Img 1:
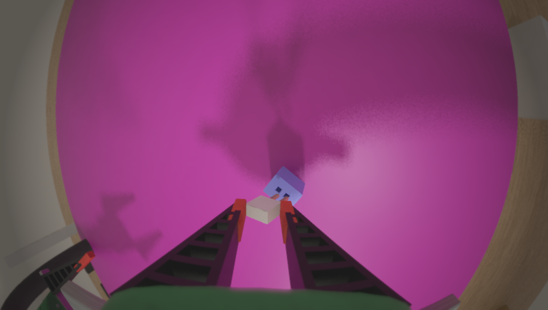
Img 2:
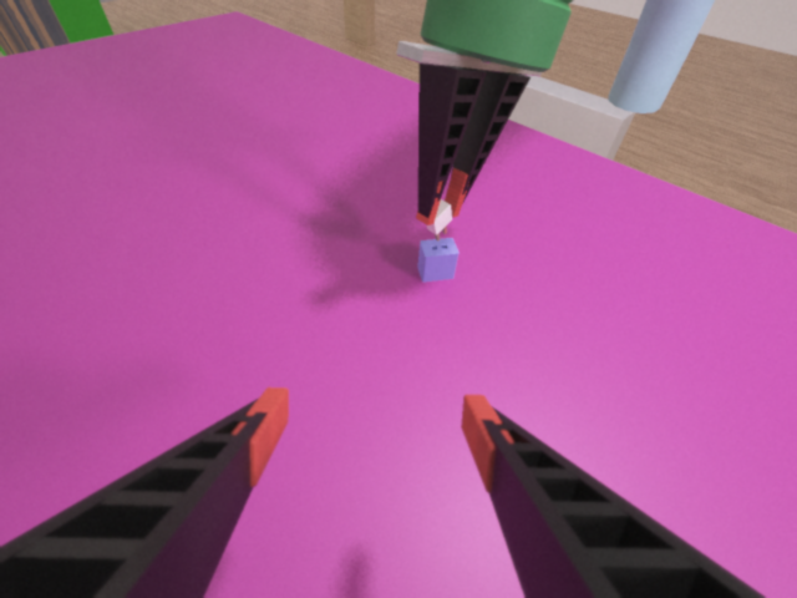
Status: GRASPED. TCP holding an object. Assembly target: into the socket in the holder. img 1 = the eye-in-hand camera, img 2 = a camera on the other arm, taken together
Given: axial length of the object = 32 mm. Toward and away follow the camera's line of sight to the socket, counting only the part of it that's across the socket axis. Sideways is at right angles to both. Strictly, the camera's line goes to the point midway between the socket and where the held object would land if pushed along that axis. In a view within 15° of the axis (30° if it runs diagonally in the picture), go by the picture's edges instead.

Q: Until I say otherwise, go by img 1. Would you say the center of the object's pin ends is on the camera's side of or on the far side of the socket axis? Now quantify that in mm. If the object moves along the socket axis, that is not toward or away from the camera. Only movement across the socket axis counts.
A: Camera's side, 2 mm
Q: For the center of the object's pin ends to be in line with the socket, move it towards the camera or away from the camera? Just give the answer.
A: Away
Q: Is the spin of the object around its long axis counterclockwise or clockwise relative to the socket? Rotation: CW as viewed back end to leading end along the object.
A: Counterclockwise
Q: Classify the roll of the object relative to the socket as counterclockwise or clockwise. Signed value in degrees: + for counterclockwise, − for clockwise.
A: 34
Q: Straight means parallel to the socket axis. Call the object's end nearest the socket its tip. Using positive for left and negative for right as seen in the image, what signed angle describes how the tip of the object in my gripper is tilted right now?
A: -18°
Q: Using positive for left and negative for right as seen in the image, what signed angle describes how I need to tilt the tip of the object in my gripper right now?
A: 18°
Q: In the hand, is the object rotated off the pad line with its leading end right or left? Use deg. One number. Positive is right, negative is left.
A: 35
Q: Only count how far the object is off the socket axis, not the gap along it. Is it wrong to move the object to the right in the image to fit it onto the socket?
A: Yes
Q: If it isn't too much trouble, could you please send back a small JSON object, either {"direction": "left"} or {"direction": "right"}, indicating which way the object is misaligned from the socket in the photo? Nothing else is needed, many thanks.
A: {"direction": "right"}
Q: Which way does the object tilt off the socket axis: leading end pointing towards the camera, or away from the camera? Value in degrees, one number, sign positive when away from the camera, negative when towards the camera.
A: -10
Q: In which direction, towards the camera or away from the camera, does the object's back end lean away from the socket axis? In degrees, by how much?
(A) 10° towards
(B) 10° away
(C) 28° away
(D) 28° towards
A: B
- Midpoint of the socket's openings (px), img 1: (282, 193)
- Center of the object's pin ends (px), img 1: (282, 196)
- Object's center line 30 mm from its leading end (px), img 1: (257, 212)
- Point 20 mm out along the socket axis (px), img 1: (277, 203)
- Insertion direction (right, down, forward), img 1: [0.23, -0.18, 0.96]
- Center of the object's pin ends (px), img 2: (441, 236)
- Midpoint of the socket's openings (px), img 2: (439, 247)
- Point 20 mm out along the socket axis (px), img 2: (442, 226)
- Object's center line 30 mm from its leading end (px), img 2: (437, 211)
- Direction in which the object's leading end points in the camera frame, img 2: [0.18, 0.42, 0.89]
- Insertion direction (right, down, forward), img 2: [-0.04, 0.66, 0.75]
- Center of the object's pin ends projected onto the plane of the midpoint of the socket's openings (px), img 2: (440, 245)
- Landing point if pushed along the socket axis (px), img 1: (284, 192)
